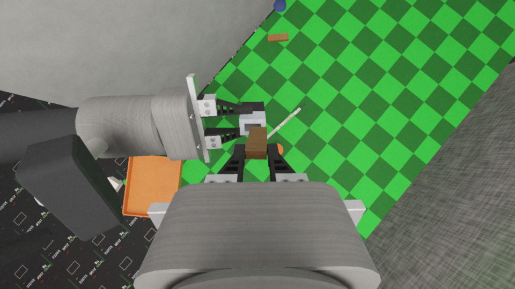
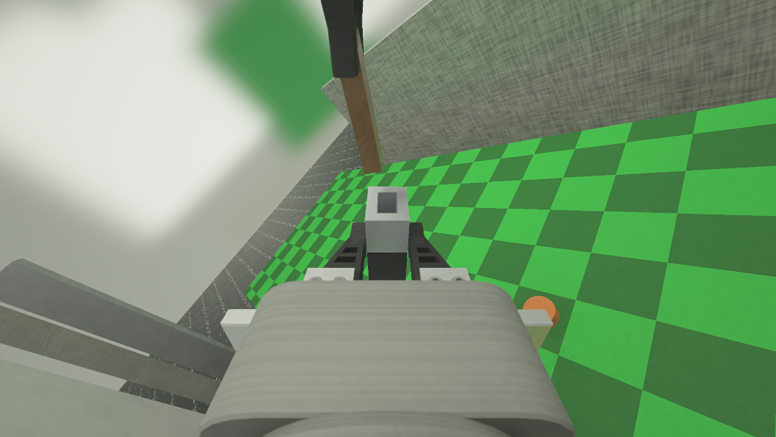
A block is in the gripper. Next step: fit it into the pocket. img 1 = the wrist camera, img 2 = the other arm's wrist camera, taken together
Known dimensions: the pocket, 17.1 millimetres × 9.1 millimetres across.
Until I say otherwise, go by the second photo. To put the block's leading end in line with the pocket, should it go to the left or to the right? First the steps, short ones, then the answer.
Tip at x=374, y=164, pocket at x=387, y=202
Gap along the axis ≈ 15.8 mm
Pushed straight in, it lands at x=375, y=194
Its miss has a component of 12.1 px to the left
Scale that way ≈ 2.13 px/mm
Offset = 12.1 / 2.13 = 5.7 mm
=> Right
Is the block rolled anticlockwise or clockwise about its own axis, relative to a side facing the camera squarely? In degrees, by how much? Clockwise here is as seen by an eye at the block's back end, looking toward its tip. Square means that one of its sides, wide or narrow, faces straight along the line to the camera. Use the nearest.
8° clockwise
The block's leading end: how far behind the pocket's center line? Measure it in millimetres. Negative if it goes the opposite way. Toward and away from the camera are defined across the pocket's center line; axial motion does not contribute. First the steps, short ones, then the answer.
The second photo: tip at x=374, y=164, pocket at x=387, y=202
The first photo: tip at x=259, y=130, pocket at x=252, y=127
Let g be the gap along the axis, d the offset away from the second photo's camera, and s the offset to the right in the second photo
s ≈ -5.7 mm
In the second photo it looks 16.5 mm out along the axis: 0.82 g + 0.57 d + 0.02 s = 16.5
In the first photo it looks 6.0 mm across the axis (right is positive): 1.0 d + 0.07 s = 6.0
Solving: g = 15.8 mm, d = 6.4 mm
=> +6.4
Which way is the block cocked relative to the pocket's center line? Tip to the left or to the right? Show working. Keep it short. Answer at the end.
Tip at x=374, y=164
30 mm back along its center line: x=358, y=93
If it were straight, that would be at x=371, y=91
The difference has a component of 13.1 px to the left
At about 2.71 px/mm, that's 13.1 / 2.71 = 4.8 mm
Its back end leans asin(4.8 / 30) = 9° that way, so its tip points to the right
=> Right
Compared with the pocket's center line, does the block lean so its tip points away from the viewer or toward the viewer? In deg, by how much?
4° away
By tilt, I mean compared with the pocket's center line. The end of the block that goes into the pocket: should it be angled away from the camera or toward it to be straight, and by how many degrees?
Toward the camera, 4°
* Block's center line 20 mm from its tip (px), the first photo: x=257, y=138
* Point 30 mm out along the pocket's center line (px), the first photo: x=252, y=143
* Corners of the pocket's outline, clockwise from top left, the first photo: x=244, y=123, x=260, y=123, x=260, y=131, x=244, y=131
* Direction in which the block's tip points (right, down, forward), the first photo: [0.05, -0.43, 0.90]
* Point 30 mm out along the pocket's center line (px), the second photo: x=387, y=138
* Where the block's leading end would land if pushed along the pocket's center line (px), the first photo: x=258, y=122
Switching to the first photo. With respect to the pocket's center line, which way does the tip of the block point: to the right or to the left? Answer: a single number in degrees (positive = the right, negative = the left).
+4
